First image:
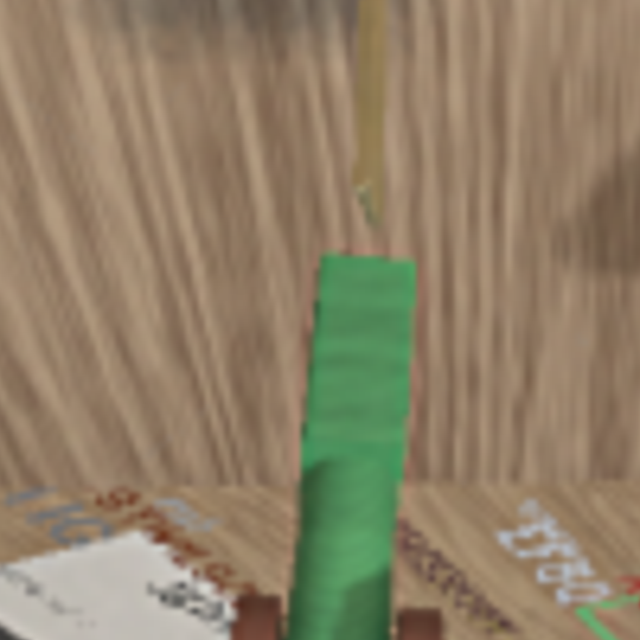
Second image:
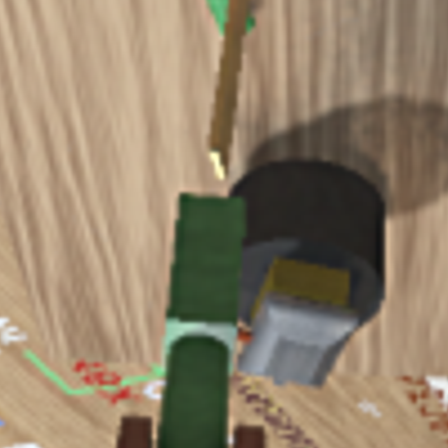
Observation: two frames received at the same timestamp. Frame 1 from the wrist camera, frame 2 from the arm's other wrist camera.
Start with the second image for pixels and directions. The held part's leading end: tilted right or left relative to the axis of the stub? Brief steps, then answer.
Leading end at (209, 224)
20 mm back along its center line: (196, 389)
If it were straight, that would be at (188, 385)
The difference has a component of 8.3 px right
At about 10.41 px/mm, that's 8.3 / 10.41 = 0.8 mm
Its back end leans asin(0.8 / 20) = 2° that way, so its leading end points left
So: Left
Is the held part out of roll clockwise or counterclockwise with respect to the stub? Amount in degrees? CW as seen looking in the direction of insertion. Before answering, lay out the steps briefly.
Across its leading end, its midline runs from (177, 222) to (242, 227)
Matched to the stub, that would run from (178, 227) to (241, 221)
So it's rolled about 16° clockwise
So: 16 degrees clockwise
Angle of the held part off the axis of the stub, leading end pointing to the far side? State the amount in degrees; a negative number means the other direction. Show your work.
If it were straight, the held part would be seen about 51° from end-on
It's seen about 53° from end-on
Its back end leans 53 - 51 = 2° to the far side, so its leading end points to the near side
So: -2
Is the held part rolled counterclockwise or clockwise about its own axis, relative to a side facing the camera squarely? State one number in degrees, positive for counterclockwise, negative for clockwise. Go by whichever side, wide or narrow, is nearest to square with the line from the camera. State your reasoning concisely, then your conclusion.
Across its leading end, its midline runs from (177, 222) to (242, 227)
Square to the camera, that would run from (177, 222) to (242, 227)
So it's rolled about 0°
So: 0
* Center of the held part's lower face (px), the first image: (365, 300)
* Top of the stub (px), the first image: (367, 208)
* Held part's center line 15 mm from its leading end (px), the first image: (350, 473)
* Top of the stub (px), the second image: (217, 164)
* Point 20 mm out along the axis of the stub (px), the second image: (198, 312)
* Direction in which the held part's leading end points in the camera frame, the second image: [0.08, -0.79, 0.61]
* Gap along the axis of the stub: 8.6 mm
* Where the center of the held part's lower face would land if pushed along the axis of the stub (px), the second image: (217, 164)
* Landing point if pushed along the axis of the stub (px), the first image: (367, 208)
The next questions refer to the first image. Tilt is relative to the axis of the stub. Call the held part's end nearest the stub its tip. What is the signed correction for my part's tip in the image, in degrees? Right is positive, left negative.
-2°
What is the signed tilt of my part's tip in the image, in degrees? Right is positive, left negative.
2°
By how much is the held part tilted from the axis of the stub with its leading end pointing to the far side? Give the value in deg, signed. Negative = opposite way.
2
